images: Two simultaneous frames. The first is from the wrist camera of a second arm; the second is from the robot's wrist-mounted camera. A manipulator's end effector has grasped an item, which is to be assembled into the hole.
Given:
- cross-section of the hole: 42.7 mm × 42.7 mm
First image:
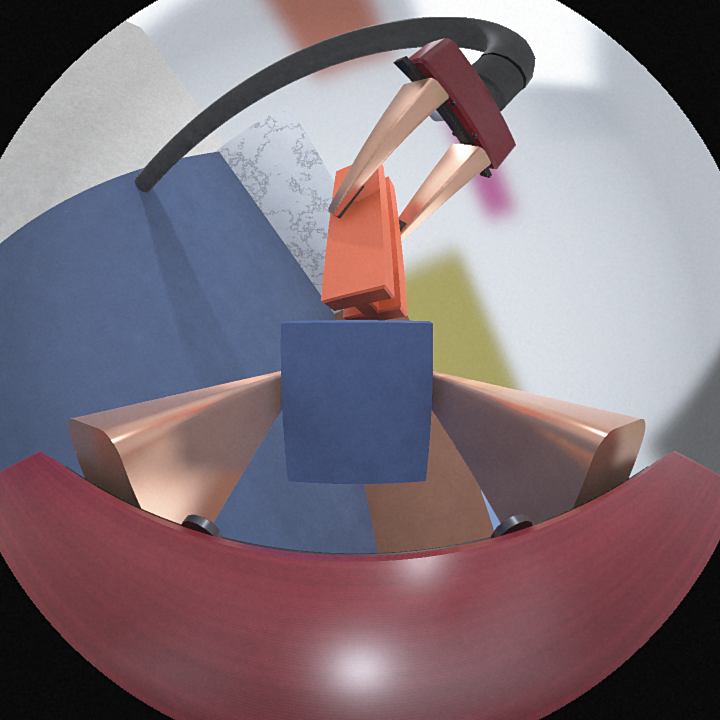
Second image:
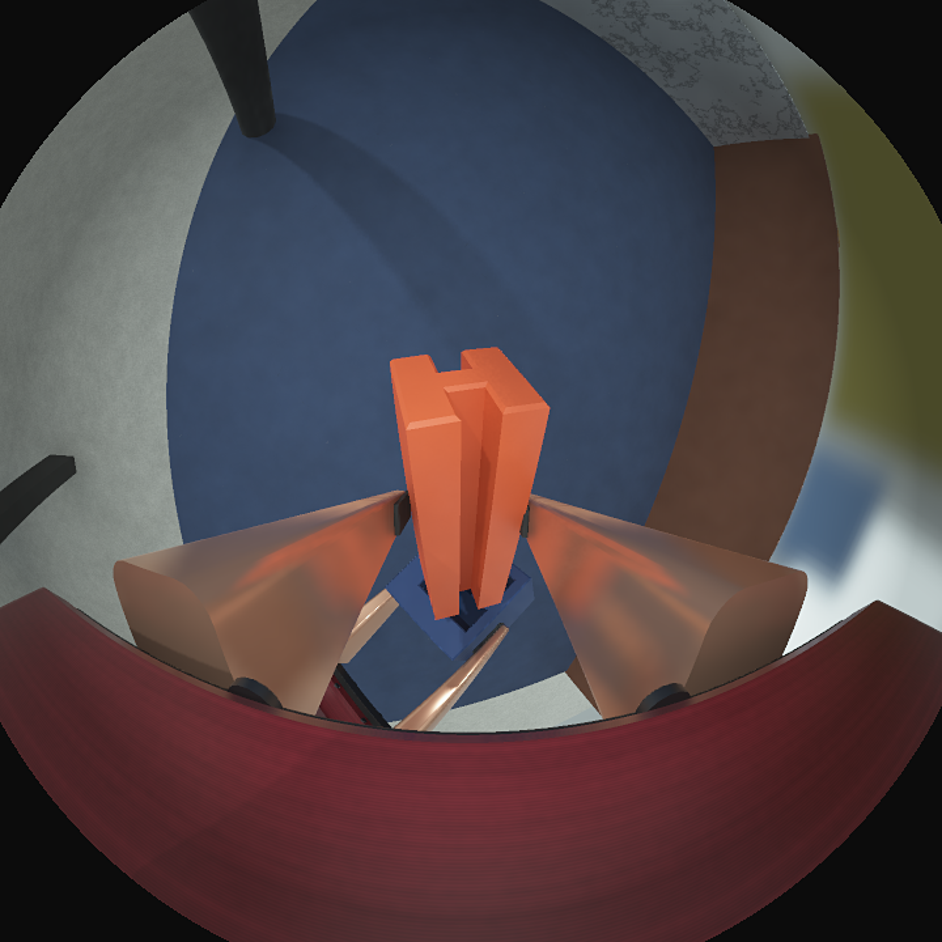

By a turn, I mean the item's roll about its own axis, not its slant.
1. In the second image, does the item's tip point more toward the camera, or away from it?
Away

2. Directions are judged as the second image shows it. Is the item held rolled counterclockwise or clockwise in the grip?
Counterclockwise
